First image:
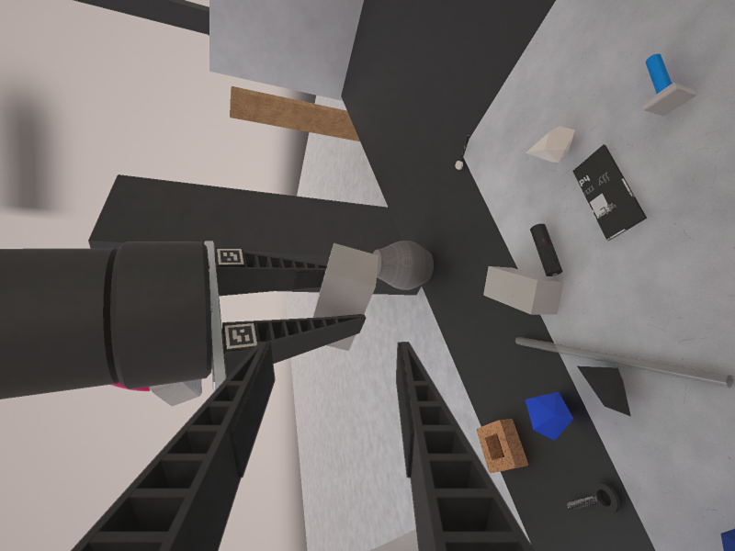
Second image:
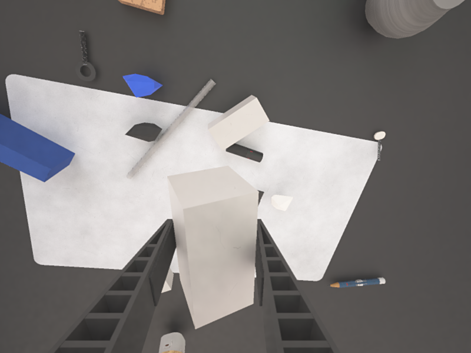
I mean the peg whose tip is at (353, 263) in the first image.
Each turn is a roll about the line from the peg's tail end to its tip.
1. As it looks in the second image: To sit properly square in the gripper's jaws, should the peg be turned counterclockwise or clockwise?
Clockwise
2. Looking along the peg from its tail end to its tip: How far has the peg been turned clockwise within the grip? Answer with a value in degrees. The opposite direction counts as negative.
-25
